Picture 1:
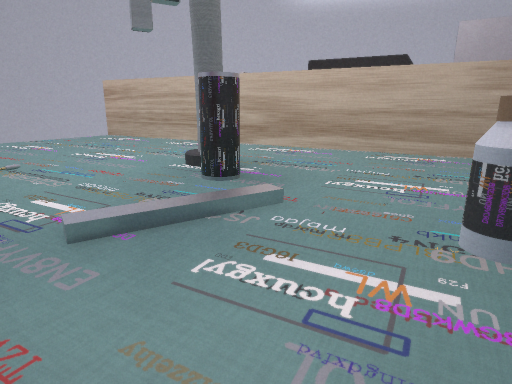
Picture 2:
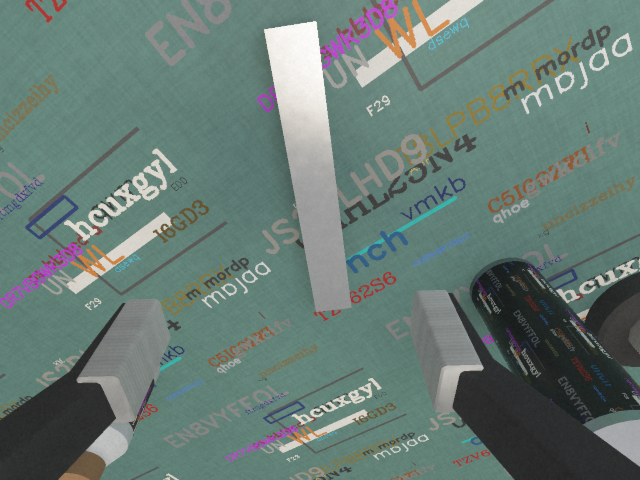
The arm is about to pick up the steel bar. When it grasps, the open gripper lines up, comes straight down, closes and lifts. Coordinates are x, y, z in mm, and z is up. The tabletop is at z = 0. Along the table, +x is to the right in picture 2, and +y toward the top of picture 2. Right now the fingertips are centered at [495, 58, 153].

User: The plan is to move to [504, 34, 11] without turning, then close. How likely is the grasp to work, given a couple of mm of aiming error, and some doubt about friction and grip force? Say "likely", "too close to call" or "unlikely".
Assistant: too close to call

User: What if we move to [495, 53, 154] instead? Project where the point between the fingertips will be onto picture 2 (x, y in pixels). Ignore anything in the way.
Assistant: [289, 327]

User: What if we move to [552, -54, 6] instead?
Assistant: [379, 296]

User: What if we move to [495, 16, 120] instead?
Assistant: [296, 338]

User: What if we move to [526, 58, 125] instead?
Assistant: [379, 261]

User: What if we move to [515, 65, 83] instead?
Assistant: [342, 196]

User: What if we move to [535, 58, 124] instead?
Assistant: [404, 259]

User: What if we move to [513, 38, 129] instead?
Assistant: [343, 311]

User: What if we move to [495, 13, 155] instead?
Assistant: [292, 417]
